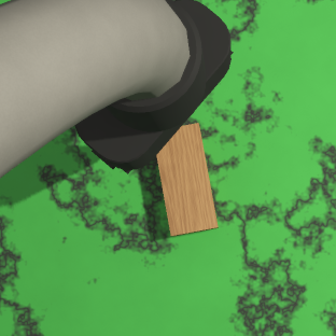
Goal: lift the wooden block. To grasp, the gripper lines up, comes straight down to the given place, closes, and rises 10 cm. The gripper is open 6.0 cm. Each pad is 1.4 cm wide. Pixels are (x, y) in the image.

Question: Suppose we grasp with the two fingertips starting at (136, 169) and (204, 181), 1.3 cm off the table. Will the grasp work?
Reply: No.
